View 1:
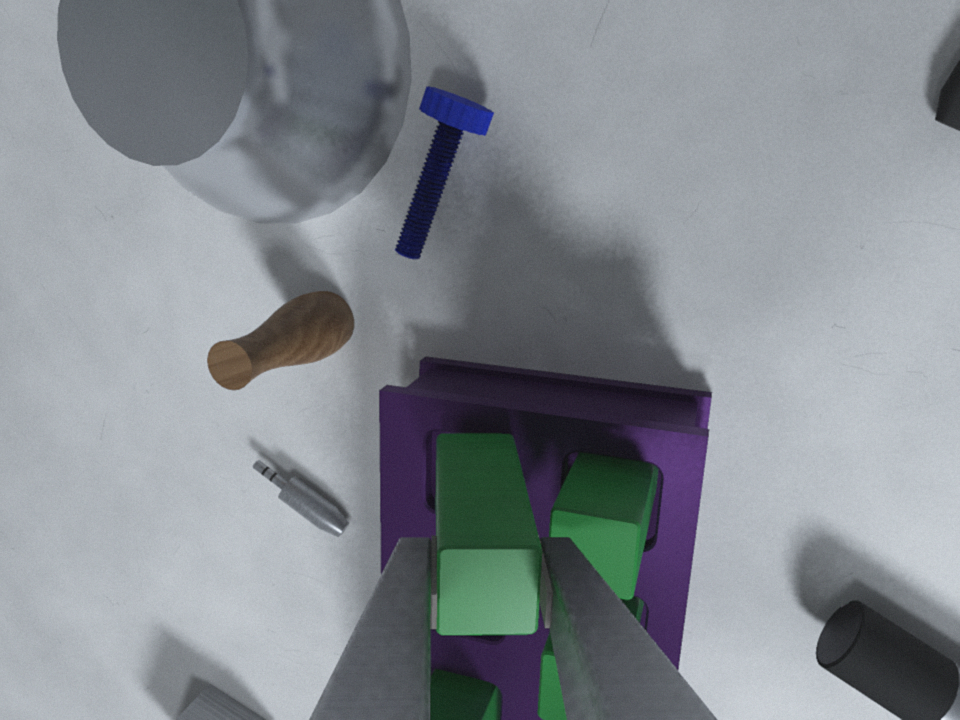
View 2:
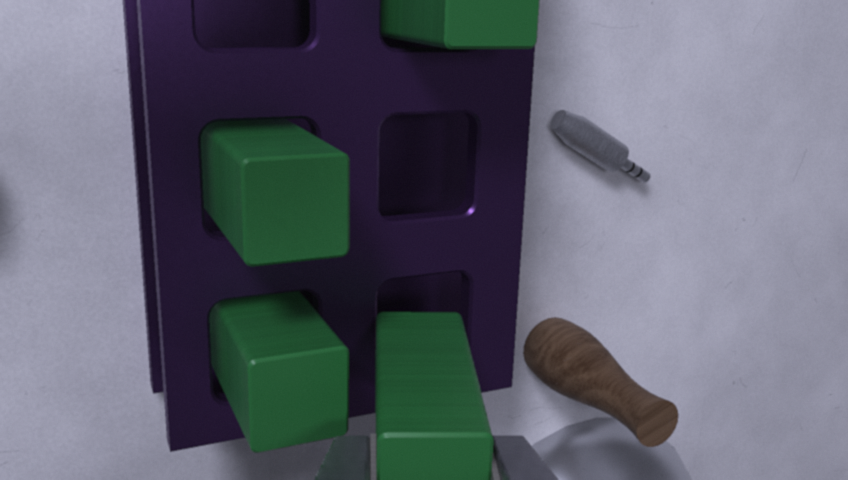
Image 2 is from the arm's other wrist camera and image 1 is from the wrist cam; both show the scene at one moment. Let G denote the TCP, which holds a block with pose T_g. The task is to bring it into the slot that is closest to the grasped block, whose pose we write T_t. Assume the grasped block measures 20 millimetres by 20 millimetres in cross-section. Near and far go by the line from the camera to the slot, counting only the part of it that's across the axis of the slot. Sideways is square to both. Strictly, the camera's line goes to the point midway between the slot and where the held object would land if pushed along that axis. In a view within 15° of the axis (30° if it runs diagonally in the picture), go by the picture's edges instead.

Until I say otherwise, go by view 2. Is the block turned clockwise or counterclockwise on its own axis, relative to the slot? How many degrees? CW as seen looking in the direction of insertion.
0°

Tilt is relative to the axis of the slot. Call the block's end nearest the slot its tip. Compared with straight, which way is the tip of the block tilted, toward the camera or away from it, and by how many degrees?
Away from the camera, 15°

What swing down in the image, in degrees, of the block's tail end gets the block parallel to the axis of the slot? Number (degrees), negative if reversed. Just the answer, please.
-15
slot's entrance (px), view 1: x=466, y=477
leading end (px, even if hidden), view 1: x=474, y=468
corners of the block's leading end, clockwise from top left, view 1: x=438, y=434, x=511, y=435, x=508, y=500, x=437, y=500
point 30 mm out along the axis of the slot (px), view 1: x=425, y=531
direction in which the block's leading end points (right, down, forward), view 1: [-0.06, -0.30, 0.95]
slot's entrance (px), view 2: x=424, y=324
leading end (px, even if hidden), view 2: x=418, y=350
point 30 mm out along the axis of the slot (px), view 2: x=483, y=376
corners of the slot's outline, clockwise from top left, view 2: x=378, y=282, x=471, y=270, x=467, y=362, x=376, y=377
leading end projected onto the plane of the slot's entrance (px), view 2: x=412, y=344
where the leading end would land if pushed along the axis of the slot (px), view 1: x=478, y=462

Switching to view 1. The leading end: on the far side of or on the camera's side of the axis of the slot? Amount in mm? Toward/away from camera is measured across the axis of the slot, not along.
5.8 mm to the camera's side
